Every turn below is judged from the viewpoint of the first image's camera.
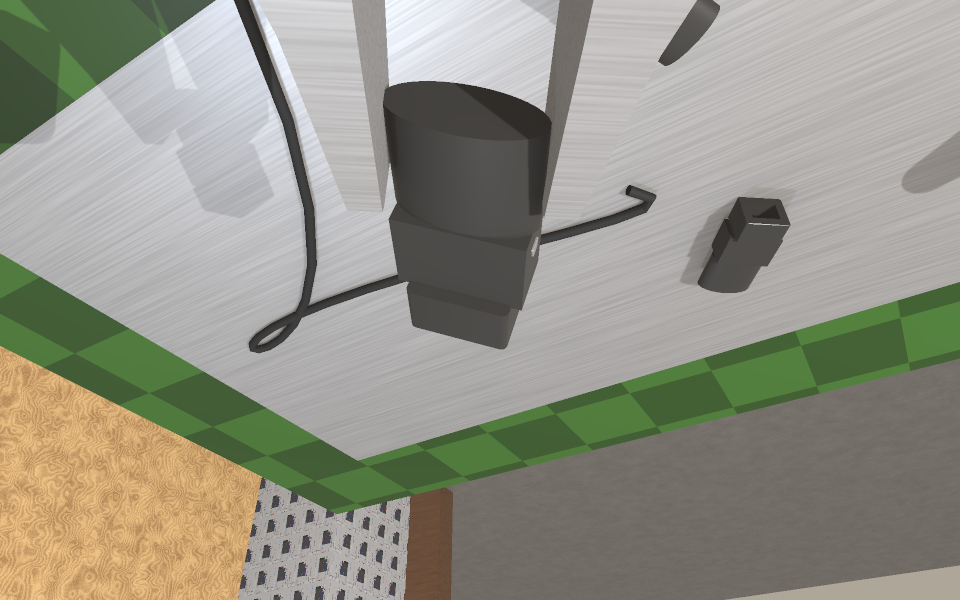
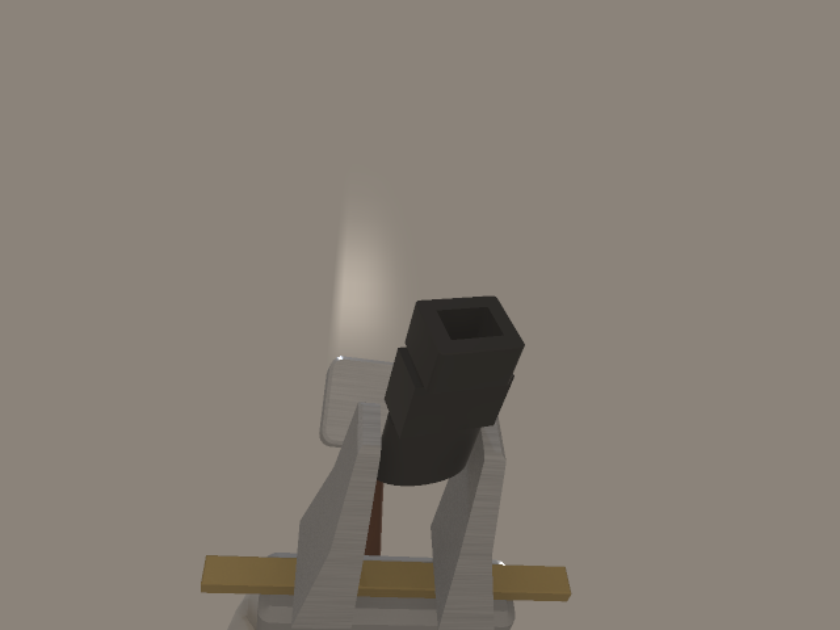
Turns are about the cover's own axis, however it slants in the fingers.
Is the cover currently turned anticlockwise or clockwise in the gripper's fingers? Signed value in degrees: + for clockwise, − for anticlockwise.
16
